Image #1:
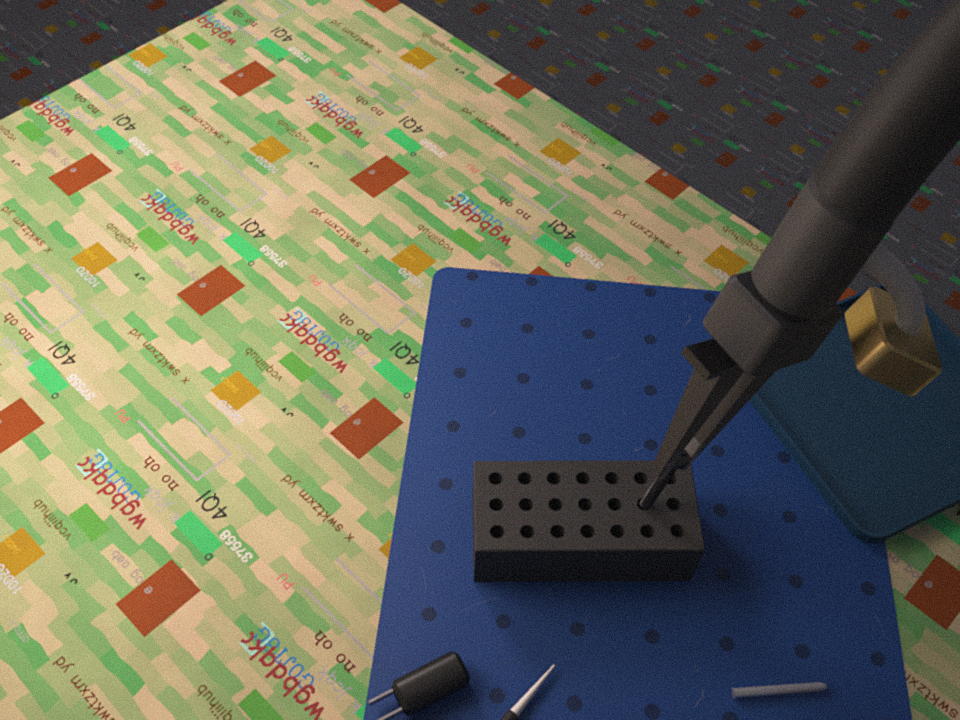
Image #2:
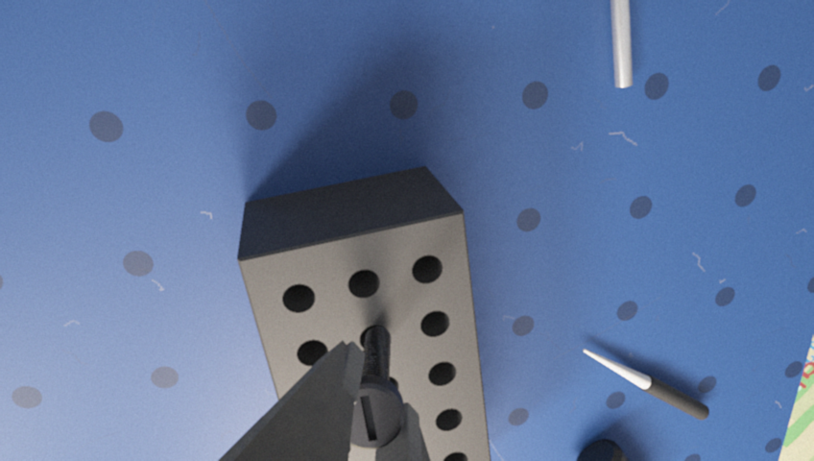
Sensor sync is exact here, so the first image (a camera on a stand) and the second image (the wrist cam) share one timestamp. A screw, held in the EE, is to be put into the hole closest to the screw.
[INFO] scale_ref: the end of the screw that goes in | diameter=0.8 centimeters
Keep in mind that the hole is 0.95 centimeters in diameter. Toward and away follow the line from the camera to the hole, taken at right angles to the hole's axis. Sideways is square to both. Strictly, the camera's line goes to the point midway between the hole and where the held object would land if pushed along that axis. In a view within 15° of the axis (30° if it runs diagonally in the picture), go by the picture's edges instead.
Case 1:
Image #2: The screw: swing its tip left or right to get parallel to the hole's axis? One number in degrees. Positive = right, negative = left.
-8
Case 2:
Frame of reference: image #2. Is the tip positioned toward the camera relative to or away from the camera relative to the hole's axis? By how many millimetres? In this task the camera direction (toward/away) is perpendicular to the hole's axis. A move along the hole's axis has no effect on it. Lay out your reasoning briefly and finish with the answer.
Image #2: tip at (378, 338), hole at (374, 338)
Image #1: tip at (645, 504), hole at (644, 504)
Let g be the gap along the axis, d the offset away from image #2's camera, and s the offset to the right in image #2
s ≈ 1.1 mm
In image #2 it looks 0.3 mm out along the axis: 0.55 g + 0.83 d = 0.3
In image #1 it looks 0.0 mm out along the axis: 0.49 g - 0.39 d - 0.78 s = 0.0
Solving: g = 1.3 mm, d = -0.5 mm
Final answer: toward, 0.5 mm
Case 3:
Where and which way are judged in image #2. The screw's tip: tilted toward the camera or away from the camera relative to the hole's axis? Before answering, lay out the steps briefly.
Tip at (378, 338)
50 mm back along its center line: (369, 413)
If it were straight, that would be at (413, 457)
The difference has a component of 48.2 px toward the camera
At about 3.48 px/mm, that's 48.2 / 3.48 = 13.9 mm
Its back end leans asin(13.9 / 50) = 16° that way, so its tip points away from the camera
Final answer: away
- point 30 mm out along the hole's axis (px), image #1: (651, 481)
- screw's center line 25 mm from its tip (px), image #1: (661, 481)
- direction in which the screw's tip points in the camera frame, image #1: [-0.29, 0.68, 0.67]
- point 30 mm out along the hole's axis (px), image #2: (392, 400)
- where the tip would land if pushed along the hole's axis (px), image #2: (377, 336)
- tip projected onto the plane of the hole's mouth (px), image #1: (645, 505)
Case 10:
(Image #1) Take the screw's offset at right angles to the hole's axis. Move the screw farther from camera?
Yes
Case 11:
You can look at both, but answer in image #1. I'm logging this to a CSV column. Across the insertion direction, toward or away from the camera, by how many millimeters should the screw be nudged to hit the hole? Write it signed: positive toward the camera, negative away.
-0.7
